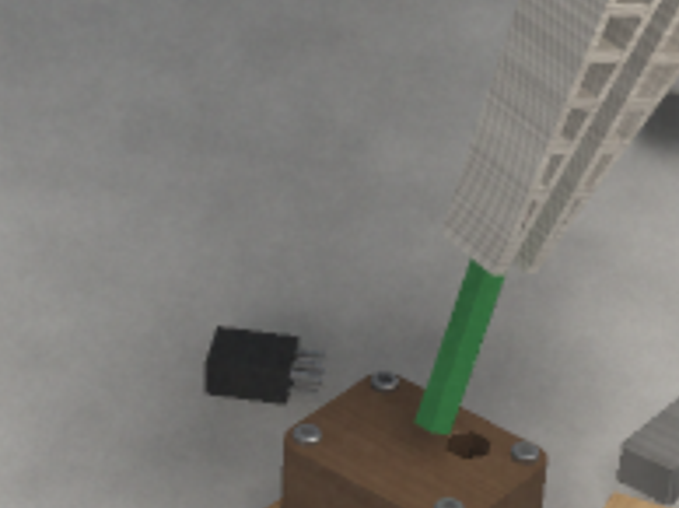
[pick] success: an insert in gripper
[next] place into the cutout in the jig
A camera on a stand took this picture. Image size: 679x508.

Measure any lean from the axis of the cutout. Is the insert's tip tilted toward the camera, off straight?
Yes.
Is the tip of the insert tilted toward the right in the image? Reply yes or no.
no
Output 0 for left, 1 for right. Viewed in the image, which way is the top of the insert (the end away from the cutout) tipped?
1
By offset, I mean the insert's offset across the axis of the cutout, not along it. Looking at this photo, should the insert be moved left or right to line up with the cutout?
It should be moved right.
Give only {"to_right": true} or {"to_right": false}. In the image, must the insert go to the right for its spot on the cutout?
{"to_right": true}
